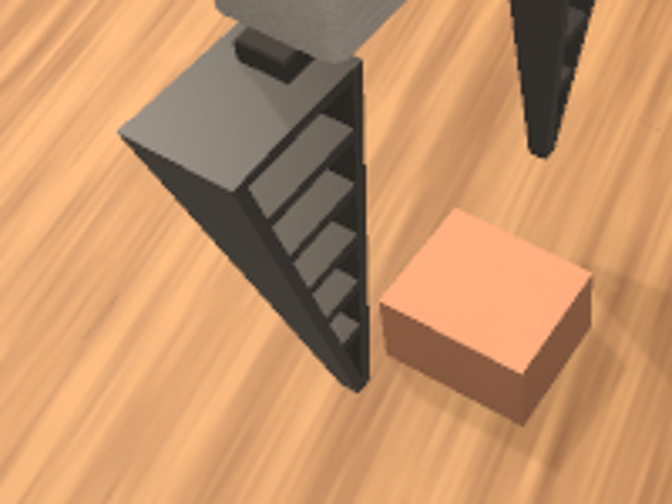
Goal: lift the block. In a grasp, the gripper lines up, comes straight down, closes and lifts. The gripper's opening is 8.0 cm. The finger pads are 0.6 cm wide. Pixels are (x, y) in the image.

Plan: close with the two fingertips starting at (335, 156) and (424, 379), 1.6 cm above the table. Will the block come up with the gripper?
No.
